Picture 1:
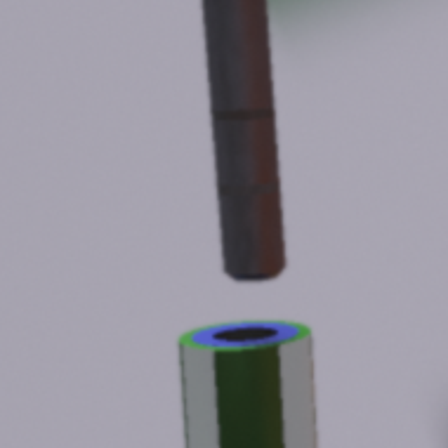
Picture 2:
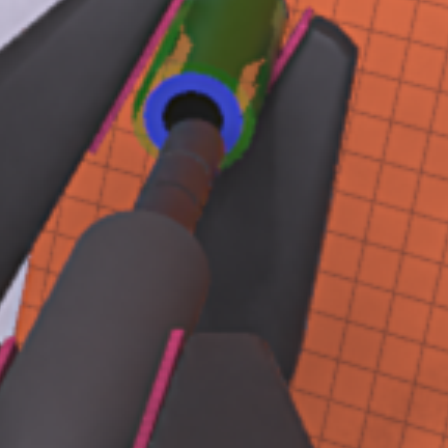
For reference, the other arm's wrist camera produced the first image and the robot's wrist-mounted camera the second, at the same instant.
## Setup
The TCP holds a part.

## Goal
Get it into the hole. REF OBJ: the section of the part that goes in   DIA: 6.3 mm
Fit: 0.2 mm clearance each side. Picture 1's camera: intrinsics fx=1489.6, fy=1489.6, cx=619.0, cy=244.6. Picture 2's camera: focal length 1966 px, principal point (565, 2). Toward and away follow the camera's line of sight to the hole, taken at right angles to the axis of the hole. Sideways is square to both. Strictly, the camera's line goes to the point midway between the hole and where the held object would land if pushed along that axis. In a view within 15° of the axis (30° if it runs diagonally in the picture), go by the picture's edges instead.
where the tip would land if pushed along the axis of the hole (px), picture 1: (258, 333)
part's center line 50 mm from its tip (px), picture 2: (90, 385)
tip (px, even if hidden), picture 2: (196, 143)
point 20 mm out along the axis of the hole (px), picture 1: (234, 141)
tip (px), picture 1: (255, 278)
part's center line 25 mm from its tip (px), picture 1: (236, 32)
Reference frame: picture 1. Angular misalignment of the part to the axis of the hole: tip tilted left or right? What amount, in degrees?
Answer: right, 1°
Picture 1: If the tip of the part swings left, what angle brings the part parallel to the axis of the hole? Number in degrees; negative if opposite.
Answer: 1
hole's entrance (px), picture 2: (193, 118)
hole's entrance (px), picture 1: (245, 334)
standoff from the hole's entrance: 5.8 mm
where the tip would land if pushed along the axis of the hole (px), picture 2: (205, 121)
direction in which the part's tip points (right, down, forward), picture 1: [0.03, 0.99, 0.17]
